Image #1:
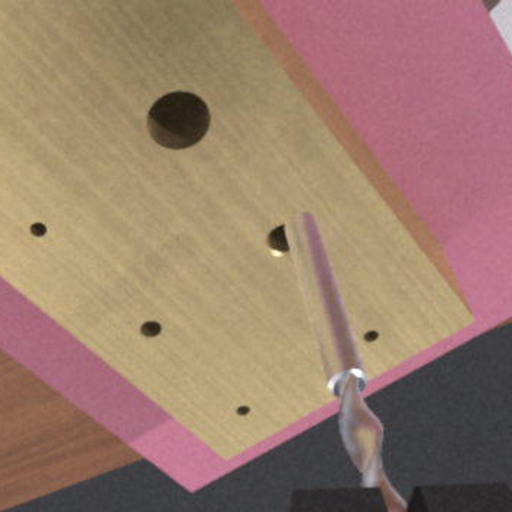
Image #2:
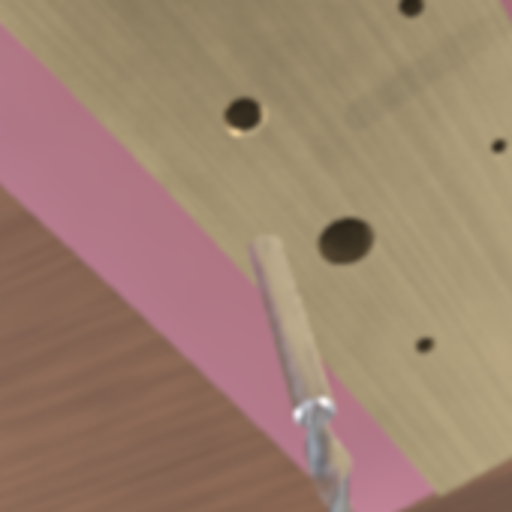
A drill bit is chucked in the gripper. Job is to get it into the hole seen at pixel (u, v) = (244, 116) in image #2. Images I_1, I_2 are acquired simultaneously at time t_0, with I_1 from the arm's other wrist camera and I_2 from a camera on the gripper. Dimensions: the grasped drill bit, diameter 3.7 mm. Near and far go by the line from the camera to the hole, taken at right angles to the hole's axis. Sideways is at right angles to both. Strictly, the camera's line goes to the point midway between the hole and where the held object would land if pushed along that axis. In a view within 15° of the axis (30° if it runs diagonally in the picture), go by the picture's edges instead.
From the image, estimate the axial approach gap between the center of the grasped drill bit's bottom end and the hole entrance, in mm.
11 mm
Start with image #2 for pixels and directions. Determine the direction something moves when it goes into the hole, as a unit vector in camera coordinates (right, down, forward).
[-0.05, -0.73, 0.68]
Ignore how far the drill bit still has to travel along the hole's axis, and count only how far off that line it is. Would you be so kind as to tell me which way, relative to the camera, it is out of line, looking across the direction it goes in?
Away from the camera
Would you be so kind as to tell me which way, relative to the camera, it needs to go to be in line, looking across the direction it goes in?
Toward the camera
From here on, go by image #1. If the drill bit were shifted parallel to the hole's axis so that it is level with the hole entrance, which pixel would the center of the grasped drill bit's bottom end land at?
(285, 171)
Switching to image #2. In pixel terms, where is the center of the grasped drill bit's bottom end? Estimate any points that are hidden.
(264, 246)
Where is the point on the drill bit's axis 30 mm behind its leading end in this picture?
(325, 450)
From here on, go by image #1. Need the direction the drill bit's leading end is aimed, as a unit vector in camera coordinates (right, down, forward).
[-0.05, -0.73, 0.68]
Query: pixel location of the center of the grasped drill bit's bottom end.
(300, 224)
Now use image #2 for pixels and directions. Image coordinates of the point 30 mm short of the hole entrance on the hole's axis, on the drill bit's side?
(303, 280)
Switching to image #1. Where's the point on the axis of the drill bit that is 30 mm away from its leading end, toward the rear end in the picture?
(358, 418)
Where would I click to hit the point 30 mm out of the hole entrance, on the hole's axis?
(330, 409)
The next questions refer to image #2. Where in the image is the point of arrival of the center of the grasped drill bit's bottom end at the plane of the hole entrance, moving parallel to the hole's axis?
(247, 192)
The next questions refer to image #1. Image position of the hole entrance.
(285, 240)
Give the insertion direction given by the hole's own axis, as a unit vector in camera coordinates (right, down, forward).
[-0.05, -0.73, 0.68]
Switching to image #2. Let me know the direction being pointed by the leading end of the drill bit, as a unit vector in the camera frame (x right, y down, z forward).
[-0.05, -0.73, 0.68]
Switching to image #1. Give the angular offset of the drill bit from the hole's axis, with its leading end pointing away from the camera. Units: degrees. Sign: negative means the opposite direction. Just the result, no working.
0
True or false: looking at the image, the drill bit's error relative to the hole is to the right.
True
